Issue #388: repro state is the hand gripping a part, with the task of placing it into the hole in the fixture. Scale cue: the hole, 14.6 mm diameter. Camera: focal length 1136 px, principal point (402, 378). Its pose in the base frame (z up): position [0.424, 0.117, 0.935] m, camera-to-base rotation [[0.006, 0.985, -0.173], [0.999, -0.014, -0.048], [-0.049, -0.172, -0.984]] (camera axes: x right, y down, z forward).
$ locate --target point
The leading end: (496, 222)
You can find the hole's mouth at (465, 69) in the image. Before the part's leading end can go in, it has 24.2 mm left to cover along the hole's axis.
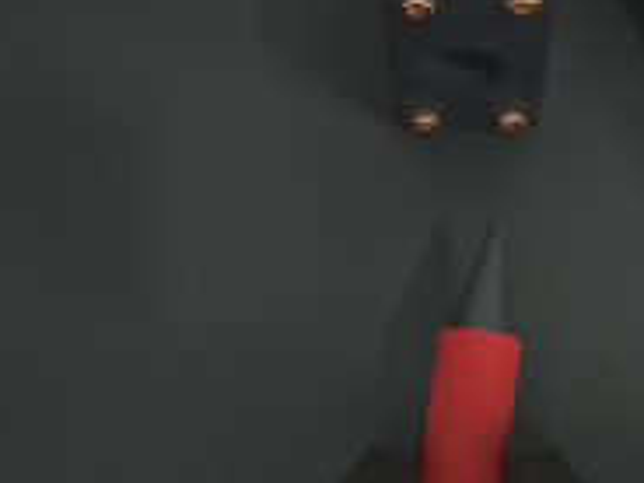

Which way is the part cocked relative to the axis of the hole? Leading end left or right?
right
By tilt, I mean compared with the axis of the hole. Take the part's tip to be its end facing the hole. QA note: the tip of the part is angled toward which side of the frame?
Right
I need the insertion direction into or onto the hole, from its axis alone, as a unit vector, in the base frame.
[-1.00, 0.02, 0.00]
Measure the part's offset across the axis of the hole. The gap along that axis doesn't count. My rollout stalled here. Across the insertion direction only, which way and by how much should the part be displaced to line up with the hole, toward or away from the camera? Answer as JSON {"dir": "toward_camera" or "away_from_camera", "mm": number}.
{"dir": "toward_camera", "mm": 9.0}
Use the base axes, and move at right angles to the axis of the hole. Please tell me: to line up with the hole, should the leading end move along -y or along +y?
-y
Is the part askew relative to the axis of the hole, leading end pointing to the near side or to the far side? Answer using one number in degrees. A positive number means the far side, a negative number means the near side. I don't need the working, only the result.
0
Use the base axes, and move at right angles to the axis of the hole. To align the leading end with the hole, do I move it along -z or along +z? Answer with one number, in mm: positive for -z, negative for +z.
-8.9
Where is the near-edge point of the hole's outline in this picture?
(464, 49)
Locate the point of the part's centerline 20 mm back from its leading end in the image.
(481, 334)
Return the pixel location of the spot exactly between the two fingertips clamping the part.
(462, 462)
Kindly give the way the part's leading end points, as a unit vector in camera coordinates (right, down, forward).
[0.15, -0.98, 0.16]
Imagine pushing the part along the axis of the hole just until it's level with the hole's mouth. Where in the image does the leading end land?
(496, 91)
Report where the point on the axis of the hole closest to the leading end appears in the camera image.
(464, 205)
